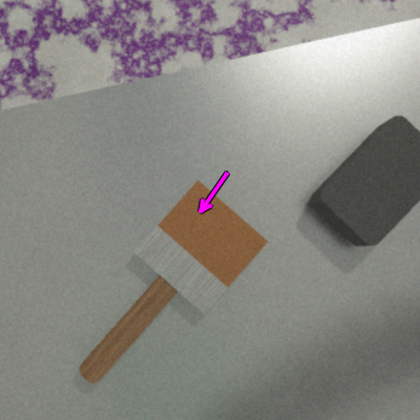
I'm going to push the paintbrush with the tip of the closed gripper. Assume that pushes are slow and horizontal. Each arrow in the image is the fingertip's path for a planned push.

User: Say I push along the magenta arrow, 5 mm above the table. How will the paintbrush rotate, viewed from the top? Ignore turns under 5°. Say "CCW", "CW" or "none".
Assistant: none
